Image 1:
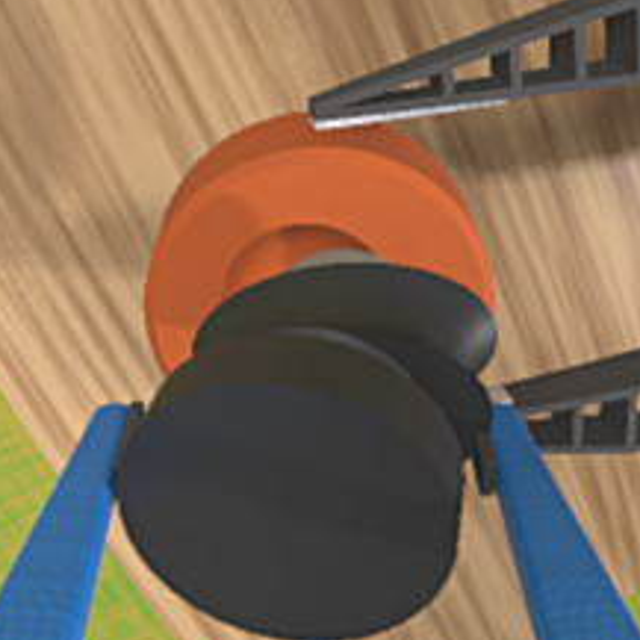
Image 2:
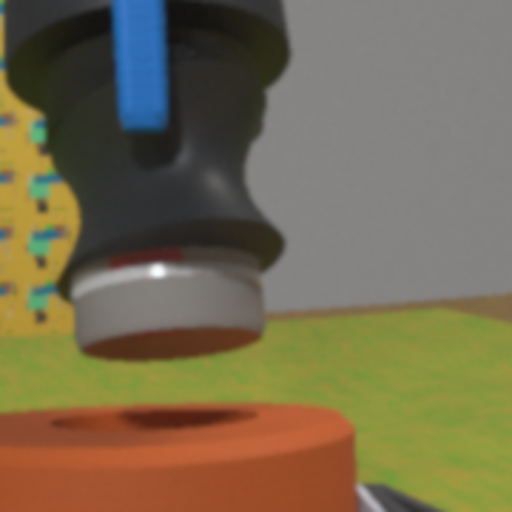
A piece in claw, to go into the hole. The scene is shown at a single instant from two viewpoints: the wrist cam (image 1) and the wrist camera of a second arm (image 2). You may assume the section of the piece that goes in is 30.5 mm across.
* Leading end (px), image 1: (349, 316)
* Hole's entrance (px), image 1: (306, 301)
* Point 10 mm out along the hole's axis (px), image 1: (306, 325)
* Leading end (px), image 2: (171, 345)
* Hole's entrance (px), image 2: (154, 419)
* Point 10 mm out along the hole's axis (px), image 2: (152, 359)
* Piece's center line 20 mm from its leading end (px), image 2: (162, 225)
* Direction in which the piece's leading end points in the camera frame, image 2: [0.05, 0.93, -0.37]
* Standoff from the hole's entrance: 12.4 mm
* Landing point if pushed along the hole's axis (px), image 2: (174, 423)
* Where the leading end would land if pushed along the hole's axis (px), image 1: (346, 287)
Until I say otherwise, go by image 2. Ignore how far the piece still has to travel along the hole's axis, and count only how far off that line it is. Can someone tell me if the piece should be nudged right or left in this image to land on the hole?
It should be nudged left.
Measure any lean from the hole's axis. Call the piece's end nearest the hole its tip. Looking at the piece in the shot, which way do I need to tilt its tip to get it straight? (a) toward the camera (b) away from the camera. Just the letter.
b
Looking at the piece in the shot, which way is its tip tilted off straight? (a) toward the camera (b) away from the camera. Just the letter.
a
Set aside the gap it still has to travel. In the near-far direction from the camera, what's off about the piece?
It's too near the camera.
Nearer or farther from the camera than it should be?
nearer
